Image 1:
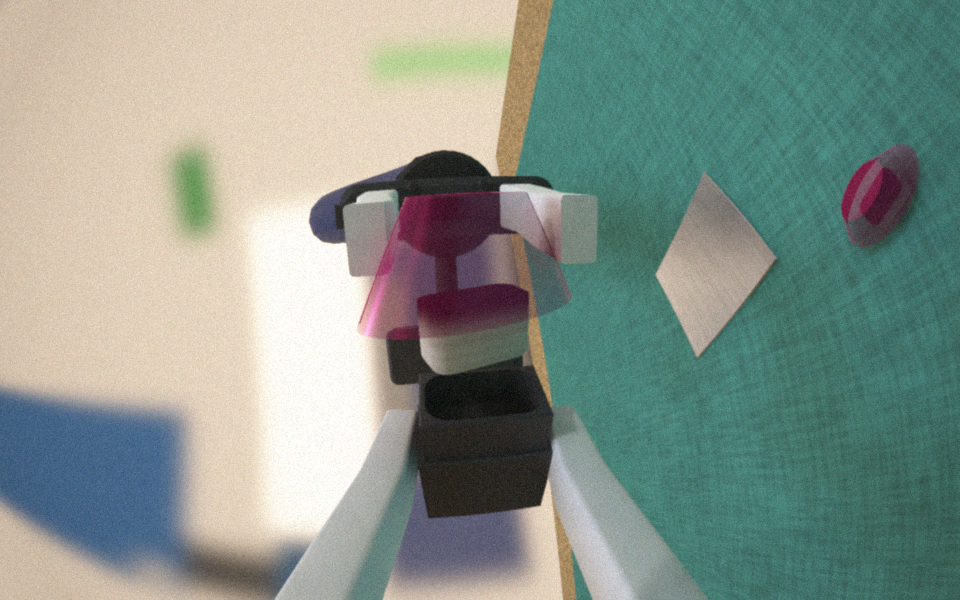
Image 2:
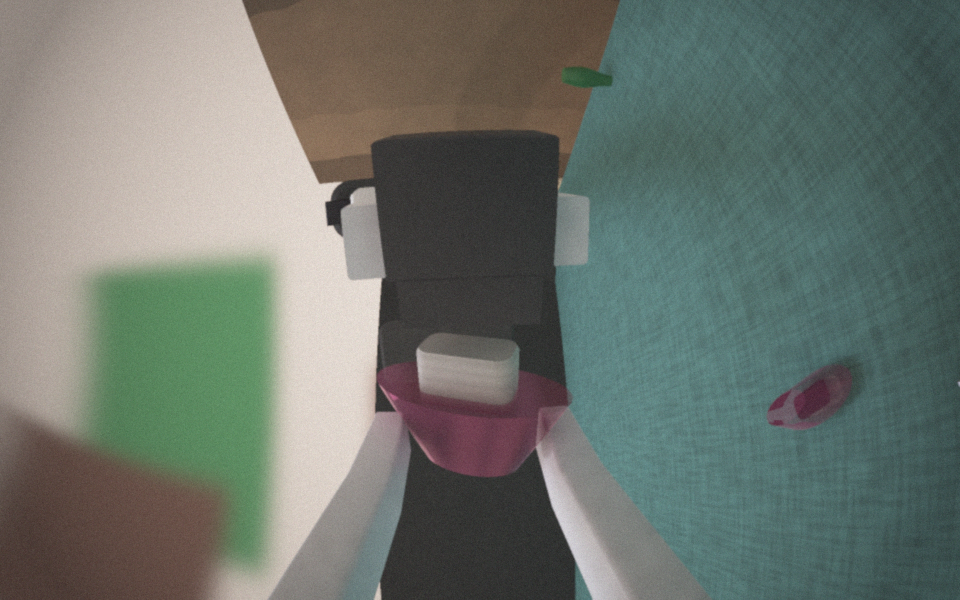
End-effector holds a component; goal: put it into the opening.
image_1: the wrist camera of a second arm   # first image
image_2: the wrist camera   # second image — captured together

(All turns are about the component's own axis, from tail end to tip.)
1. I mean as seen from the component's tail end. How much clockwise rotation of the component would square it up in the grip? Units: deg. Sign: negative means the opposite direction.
19

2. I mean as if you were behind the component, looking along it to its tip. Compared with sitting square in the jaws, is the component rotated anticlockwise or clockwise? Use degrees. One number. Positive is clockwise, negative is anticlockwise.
-19
